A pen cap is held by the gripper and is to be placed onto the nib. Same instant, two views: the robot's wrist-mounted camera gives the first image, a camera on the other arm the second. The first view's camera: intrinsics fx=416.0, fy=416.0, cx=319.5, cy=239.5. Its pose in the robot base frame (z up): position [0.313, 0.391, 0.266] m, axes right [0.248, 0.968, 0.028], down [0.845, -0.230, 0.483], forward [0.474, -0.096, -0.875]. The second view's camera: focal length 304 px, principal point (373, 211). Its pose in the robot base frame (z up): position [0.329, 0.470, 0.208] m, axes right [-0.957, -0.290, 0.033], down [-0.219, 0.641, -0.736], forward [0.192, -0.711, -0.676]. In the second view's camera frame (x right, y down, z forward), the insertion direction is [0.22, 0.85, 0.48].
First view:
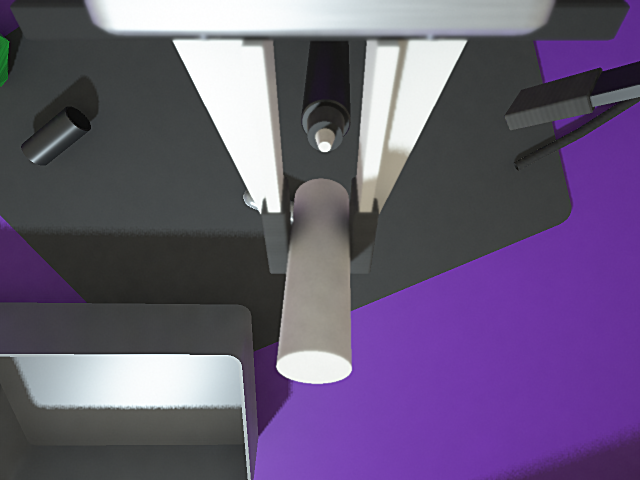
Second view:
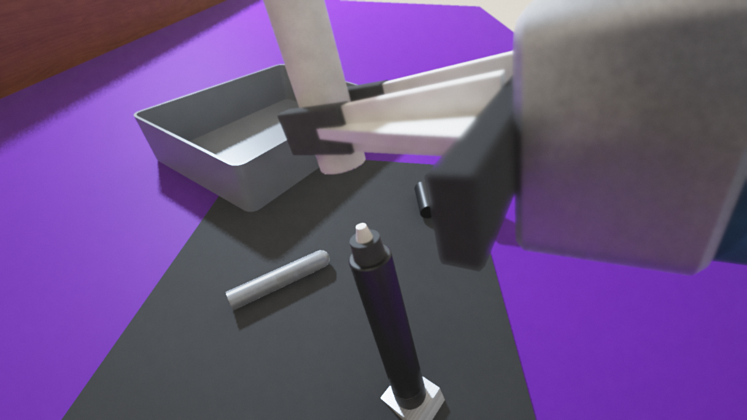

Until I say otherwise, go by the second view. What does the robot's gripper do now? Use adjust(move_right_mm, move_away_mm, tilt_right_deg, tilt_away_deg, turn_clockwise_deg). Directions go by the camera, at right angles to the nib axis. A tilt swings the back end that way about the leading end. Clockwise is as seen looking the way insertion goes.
adjust(-0.1, -0.1, 0, 0, 0)
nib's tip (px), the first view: (324, 146)
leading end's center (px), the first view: (321, 198)
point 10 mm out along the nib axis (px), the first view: (323, 164)
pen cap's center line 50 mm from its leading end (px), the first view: (315, 342)
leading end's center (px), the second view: (343, 164)
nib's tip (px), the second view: (360, 226)
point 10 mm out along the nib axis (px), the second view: (354, 205)
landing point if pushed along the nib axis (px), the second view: (361, 225)
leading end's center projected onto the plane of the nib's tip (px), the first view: (324, 146)
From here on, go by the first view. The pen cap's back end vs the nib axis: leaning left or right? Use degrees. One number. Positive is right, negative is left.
0
